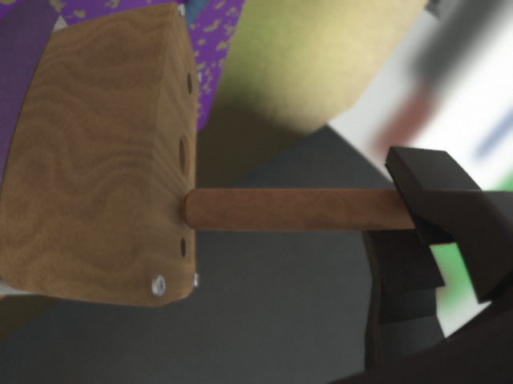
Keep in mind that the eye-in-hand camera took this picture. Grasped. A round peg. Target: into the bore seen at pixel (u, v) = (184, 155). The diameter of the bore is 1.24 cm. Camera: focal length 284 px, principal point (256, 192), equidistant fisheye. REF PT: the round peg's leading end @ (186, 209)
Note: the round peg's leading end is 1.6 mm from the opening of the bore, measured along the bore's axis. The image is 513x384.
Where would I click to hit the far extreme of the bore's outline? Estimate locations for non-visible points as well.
(188, 157)
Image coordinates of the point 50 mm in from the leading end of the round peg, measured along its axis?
(354, 209)
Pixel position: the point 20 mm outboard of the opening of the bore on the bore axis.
(245, 152)
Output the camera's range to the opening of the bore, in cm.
9.5 cm
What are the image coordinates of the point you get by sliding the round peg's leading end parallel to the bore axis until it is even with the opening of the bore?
(181, 209)
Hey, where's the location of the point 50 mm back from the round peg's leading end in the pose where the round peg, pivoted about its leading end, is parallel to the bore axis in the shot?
(350, 201)
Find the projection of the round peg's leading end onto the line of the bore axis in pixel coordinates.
(189, 155)
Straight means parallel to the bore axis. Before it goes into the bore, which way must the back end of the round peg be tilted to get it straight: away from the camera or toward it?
The back end must be tilted 5.1° away from the camera.
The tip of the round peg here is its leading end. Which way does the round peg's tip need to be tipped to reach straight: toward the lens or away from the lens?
Toward the lens, by 5.1°.
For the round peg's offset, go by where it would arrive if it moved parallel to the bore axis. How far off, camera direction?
8.2 mm too close to the camera.
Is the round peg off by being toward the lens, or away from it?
Toward the lens, 8.2 mm.
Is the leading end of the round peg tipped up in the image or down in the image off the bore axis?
Up
